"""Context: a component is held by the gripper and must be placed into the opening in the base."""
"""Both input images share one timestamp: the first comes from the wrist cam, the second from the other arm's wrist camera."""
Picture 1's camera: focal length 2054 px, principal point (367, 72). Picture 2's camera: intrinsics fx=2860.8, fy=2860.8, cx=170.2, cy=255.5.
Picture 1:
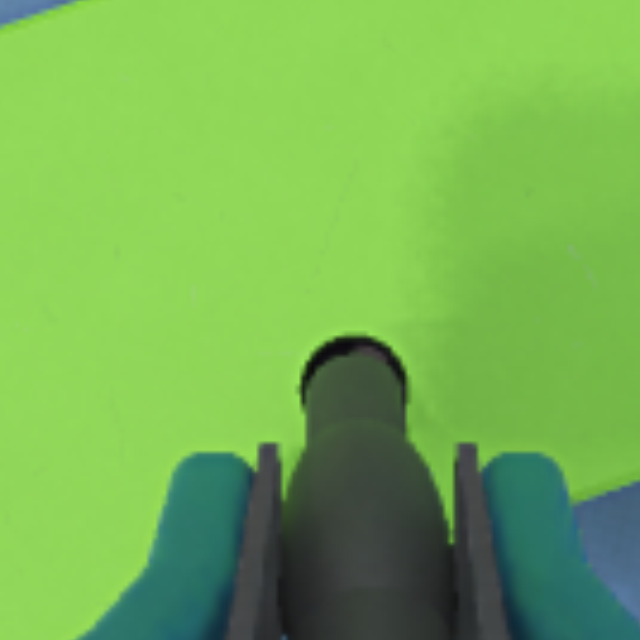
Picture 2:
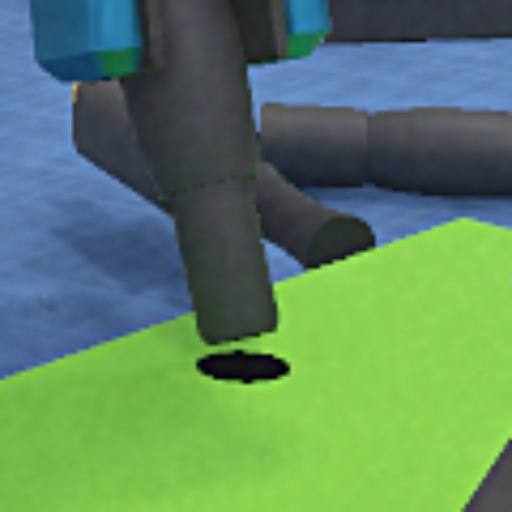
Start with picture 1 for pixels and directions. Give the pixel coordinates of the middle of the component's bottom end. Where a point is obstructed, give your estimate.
(353, 393)

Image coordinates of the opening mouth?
(354, 389)

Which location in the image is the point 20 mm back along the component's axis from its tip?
(363, 528)

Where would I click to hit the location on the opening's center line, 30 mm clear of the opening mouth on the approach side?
(359, 373)

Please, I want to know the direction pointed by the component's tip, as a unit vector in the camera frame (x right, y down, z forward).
[-0.04, -0.27, 0.96]

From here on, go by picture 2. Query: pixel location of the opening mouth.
(243, 366)

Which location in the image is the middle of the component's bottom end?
(241, 338)

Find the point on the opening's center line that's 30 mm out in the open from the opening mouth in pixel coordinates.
(256, 21)

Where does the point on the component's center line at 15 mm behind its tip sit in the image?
(203, 166)

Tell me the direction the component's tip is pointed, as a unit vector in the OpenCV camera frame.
[0.22, 0.97, -0.08]

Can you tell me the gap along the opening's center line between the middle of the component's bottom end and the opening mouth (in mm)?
2.4

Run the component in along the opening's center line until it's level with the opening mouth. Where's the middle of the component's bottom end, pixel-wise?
(240, 365)

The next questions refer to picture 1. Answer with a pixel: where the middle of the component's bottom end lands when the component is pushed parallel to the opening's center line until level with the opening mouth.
(353, 394)

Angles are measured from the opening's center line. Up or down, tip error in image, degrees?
Up 26°

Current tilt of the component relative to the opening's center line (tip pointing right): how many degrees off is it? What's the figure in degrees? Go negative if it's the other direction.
-1

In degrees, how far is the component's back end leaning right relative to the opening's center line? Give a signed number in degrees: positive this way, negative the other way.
1

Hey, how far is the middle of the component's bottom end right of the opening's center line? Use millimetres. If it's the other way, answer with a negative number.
0.0

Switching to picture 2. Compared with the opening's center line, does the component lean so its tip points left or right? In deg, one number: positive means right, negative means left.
15

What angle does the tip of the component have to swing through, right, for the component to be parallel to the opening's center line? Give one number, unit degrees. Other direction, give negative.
-15
